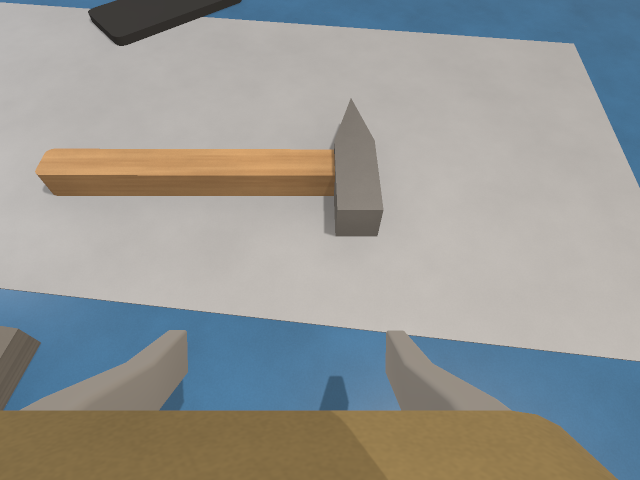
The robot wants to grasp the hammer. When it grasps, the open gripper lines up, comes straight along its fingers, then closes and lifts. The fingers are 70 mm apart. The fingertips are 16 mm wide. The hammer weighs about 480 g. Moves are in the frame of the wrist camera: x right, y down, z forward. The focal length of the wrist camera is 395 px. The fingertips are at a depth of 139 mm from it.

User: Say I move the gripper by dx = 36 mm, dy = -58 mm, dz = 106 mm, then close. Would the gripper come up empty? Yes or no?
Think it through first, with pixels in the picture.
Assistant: Open fingertips: (302, 209) and (414, 210)
Their height above the table: 9 mm
Way in: clear.
The fingers overlap it by 22 mm from their tips.
Width at the pads: 26 mm
Once gripped, the pads press on it head-on.
Weight: about 480 g
Center of mass: (336, 173)
The pads can hold that.
Answer: No

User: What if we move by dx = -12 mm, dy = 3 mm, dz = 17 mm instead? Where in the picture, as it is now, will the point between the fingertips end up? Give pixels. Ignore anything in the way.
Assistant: (261, 348)

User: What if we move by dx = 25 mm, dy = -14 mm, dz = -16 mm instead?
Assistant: (362, 323)

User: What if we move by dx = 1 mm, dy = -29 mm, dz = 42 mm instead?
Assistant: (296, 263)
